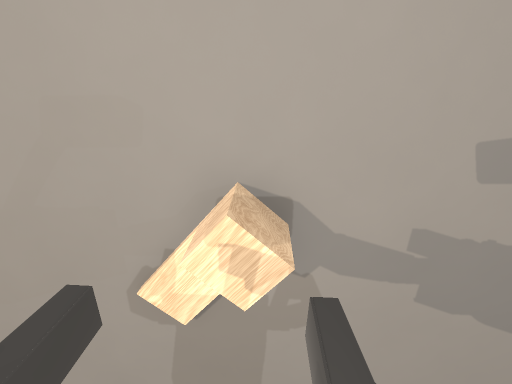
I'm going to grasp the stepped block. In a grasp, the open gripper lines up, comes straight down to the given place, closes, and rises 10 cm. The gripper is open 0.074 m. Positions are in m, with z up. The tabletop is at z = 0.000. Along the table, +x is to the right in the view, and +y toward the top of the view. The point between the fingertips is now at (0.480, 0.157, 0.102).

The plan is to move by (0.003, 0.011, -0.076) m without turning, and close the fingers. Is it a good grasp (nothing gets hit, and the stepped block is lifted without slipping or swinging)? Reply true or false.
false
